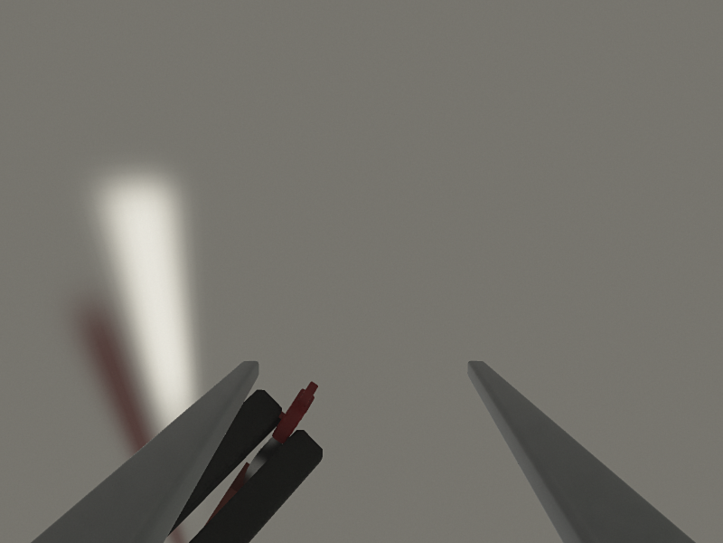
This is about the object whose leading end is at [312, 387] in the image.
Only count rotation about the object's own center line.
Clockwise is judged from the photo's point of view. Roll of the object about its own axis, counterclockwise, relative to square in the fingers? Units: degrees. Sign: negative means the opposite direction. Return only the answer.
14.5
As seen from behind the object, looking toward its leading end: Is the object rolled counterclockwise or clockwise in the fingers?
clockwise
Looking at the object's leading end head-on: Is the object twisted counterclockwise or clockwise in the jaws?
counterclockwise
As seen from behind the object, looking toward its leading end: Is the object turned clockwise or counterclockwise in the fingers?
clockwise
